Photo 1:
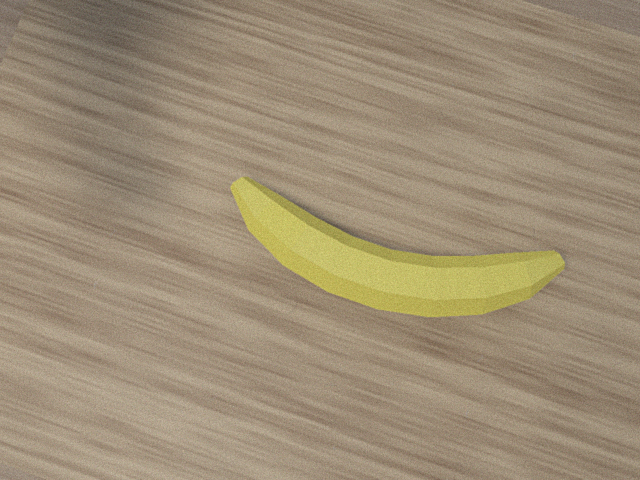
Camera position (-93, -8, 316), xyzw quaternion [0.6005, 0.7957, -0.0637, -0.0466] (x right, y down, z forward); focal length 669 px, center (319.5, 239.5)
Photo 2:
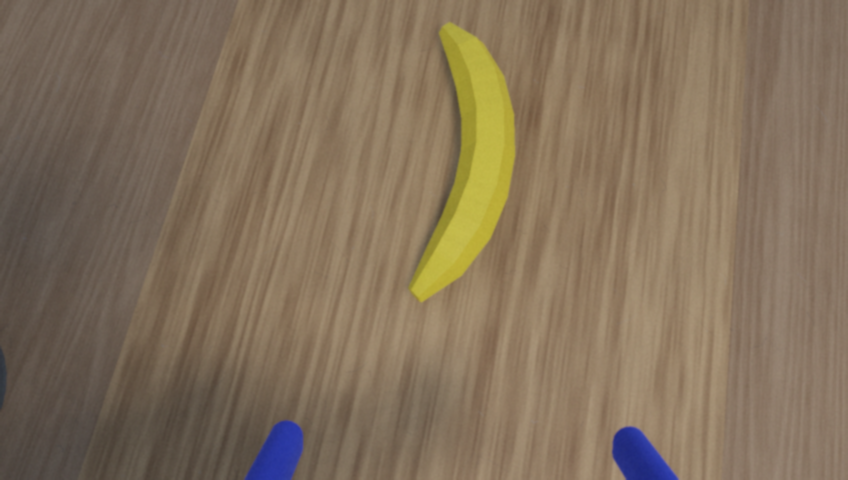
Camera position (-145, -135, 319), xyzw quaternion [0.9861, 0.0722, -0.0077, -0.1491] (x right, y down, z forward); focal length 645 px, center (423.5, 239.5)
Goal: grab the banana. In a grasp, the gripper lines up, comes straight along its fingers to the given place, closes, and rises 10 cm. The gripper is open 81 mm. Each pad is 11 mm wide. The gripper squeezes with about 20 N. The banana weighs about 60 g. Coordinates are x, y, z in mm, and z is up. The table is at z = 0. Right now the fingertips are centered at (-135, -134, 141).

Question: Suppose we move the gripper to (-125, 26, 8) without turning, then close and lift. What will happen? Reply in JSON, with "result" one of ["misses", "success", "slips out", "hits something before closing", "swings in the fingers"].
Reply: {"result": "success"}

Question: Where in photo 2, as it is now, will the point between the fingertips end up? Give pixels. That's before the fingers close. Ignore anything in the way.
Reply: (500, 133)

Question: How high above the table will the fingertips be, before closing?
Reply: 8 mm

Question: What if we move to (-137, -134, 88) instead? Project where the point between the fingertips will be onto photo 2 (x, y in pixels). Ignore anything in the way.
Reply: (442, 439)

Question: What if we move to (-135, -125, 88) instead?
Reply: (452, 414)

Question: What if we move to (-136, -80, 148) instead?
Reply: (479, 239)

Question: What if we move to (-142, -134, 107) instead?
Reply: (429, 437)
